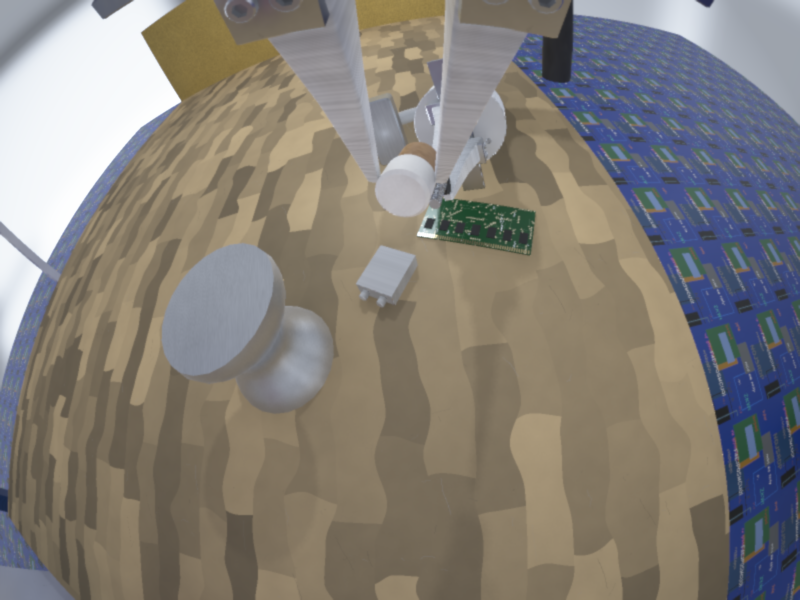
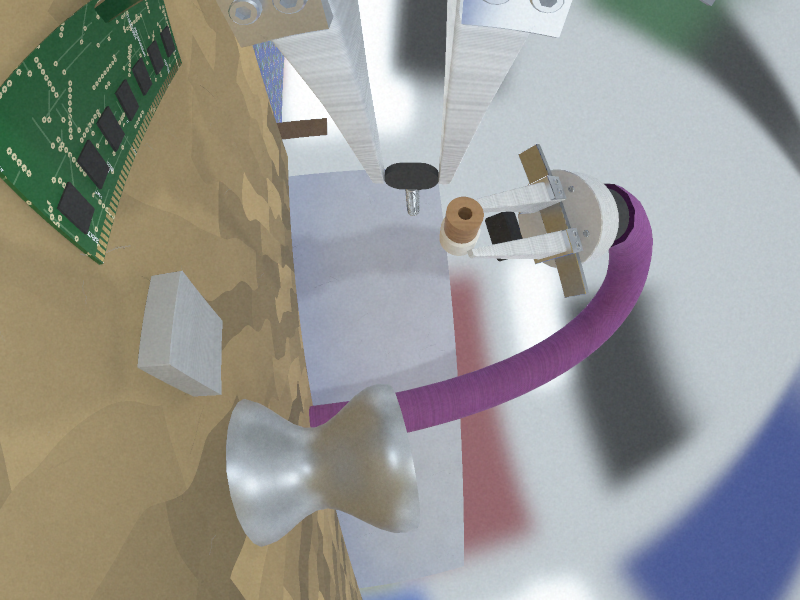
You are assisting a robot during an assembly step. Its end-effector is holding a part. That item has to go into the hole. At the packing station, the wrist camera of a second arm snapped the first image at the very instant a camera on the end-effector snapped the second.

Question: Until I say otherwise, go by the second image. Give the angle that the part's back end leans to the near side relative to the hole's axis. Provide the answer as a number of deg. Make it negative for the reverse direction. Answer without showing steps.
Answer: 0

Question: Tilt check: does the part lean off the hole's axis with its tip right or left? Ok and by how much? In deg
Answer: 0 degrees
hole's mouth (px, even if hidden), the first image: [419, 159]
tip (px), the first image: [434, 204]
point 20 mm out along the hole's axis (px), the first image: [427, 144]
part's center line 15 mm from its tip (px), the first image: [439, 190]
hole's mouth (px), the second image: [465, 213]
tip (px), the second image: [413, 210]
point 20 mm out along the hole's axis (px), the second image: [471, 192]
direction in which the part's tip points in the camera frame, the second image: [0.06, 0.19, 0.98]
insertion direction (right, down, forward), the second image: [0.06, 0.19, 0.98]
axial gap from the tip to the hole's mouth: 0.1 mm
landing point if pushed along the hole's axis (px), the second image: [413, 210]
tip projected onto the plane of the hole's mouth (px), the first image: [434, 204]

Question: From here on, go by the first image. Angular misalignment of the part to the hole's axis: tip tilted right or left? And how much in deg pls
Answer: 0 degrees

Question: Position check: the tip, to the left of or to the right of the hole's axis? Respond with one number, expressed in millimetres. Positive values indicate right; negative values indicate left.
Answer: 14.4

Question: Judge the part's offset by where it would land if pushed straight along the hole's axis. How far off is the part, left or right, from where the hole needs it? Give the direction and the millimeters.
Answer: 14.4 mm right
